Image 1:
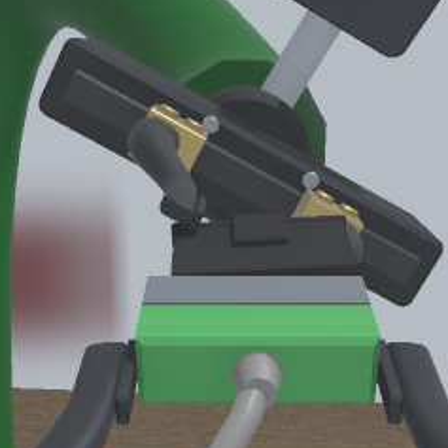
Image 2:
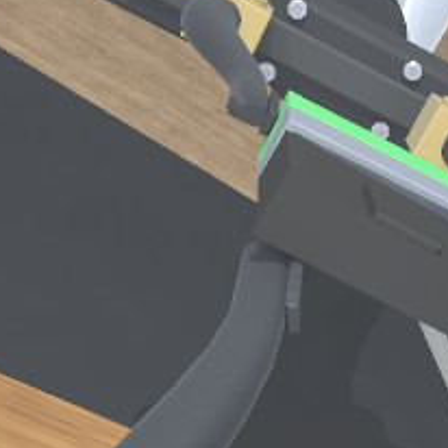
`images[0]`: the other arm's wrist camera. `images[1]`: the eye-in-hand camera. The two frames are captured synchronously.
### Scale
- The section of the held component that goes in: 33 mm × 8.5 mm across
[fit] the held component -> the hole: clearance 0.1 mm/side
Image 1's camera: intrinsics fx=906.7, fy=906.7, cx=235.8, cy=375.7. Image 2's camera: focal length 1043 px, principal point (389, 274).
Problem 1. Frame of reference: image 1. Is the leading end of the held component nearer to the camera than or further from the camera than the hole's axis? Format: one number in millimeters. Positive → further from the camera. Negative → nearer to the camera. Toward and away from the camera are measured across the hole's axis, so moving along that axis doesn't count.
0

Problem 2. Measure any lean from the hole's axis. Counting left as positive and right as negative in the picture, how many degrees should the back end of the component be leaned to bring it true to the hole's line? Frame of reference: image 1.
-1.6°

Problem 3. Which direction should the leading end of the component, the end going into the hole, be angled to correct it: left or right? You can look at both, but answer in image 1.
left

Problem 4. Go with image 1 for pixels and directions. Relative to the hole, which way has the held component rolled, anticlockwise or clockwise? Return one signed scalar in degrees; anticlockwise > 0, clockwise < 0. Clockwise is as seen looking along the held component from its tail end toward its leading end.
-2.6

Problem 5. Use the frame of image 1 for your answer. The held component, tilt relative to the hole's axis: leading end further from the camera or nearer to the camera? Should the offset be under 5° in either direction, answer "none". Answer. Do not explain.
none

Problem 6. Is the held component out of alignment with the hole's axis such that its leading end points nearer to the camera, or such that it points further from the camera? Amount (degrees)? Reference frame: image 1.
0.0°

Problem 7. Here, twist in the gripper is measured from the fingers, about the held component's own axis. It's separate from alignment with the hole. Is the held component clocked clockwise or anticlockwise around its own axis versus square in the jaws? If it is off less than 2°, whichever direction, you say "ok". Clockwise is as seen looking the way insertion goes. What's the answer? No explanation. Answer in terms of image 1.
Clockwise

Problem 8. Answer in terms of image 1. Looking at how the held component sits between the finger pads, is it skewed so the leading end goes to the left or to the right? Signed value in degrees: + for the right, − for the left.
5.7

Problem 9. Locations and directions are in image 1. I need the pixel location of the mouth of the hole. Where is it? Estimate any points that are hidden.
(254, 306)

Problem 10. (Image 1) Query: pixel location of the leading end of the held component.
(265, 290)

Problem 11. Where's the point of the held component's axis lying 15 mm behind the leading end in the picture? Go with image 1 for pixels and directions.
(261, 259)

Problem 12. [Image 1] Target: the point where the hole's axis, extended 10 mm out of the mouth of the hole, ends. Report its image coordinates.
(253, 283)

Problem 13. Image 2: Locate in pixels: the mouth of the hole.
(376, 203)

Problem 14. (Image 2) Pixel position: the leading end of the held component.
(368, 206)

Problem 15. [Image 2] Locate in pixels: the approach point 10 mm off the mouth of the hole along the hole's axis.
(381, 223)

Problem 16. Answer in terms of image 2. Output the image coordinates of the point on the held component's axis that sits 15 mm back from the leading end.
(378, 240)

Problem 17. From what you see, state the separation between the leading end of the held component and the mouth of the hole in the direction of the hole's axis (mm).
6 mm

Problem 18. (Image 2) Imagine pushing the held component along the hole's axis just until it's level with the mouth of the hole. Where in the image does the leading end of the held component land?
(365, 195)

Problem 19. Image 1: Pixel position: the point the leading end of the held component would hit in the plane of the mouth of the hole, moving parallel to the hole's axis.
(266, 304)
